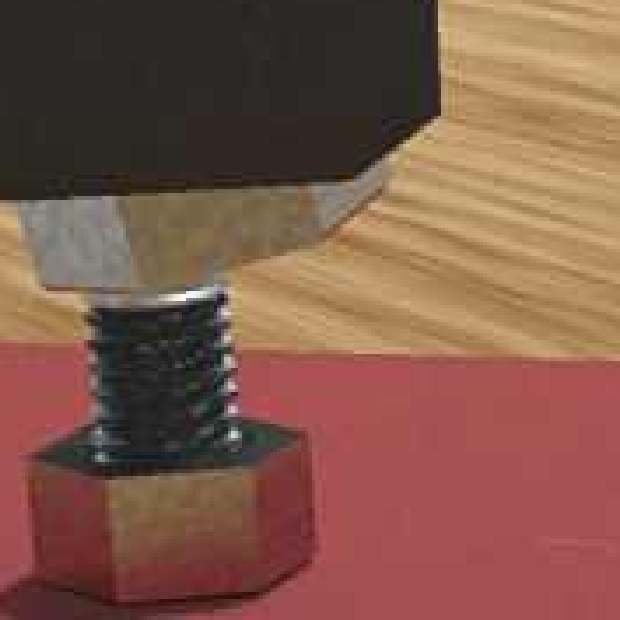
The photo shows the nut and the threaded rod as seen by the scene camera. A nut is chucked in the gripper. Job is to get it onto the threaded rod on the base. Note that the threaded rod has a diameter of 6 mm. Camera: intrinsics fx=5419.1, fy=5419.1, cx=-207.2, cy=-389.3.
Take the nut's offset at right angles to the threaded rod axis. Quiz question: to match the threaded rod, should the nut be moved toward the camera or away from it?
Away from it
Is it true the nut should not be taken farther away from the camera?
No
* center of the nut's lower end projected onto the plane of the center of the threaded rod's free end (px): (246, 593)
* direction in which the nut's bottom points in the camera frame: [0.29, 0.96, 0.07]
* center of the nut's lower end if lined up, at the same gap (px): (132, 9)
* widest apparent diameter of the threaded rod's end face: 149 px
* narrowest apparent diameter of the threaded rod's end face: 30 px
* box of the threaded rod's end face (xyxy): [79, 267, 228, 298]
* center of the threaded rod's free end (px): (153, 283)
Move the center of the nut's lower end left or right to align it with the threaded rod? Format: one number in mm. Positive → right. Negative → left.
-2.3
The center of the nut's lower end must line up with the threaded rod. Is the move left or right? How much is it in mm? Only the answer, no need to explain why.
left, 2.3 mm
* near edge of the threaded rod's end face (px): (154, 298)
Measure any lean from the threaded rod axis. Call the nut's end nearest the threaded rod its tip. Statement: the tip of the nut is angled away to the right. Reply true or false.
true
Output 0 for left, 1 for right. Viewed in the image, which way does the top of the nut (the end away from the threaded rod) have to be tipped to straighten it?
1
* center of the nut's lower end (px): (218, 241)
